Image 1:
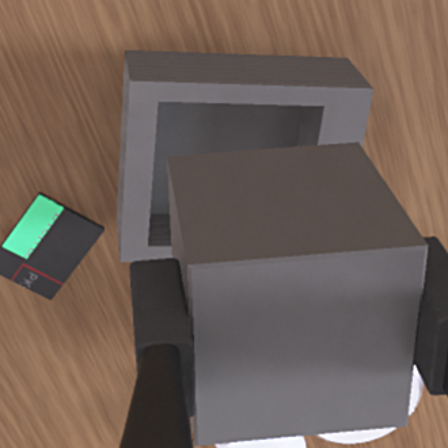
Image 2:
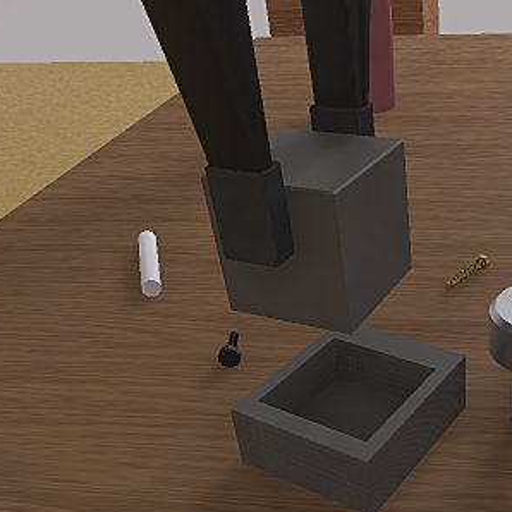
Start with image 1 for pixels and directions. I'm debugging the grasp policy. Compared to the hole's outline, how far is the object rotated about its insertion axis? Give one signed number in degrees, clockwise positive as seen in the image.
-7°

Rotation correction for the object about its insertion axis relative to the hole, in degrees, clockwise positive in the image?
+7

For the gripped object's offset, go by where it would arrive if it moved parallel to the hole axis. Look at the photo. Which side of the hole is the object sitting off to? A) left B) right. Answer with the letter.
B

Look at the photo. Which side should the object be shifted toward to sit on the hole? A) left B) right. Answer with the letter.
A

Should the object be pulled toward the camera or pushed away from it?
pushed

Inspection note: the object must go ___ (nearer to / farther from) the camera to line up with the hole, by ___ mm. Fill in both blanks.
Farther from, 5.2 mm
